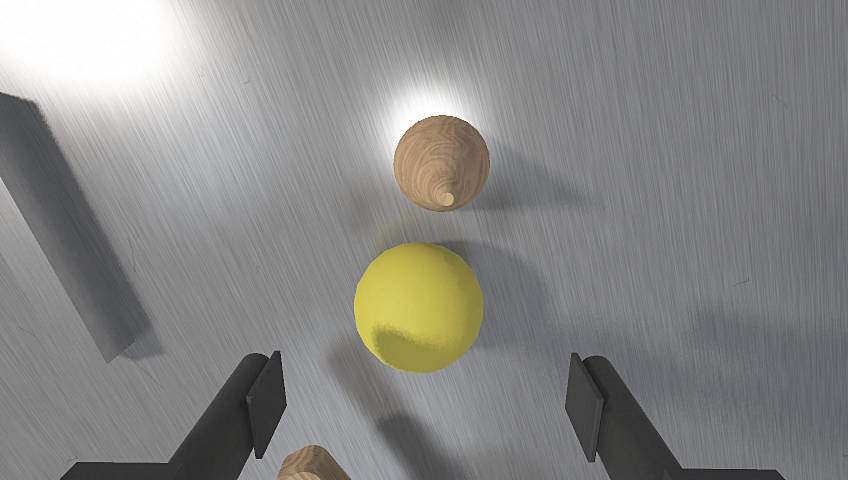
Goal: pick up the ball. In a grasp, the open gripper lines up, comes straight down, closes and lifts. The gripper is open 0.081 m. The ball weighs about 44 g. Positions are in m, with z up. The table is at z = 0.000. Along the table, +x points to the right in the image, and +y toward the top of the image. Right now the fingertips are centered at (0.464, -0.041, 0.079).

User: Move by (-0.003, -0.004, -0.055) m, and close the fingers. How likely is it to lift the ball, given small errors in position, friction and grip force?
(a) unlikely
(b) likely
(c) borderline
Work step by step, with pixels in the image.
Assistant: Open fingertips: (321, 304) and (519, 305)
Their height above the table: 0.024 m
Way in: clear.
The fingers overlap it by 0.027 m from their tips.
Width at the pads: 0.051 m
Once gripped, the pads press on it head-on.
Weight: about 44 g
Center of mass: (418, 306), 0.001 m horizontally from the middle of where it's gripped
The pads can hold that.
Answer: b
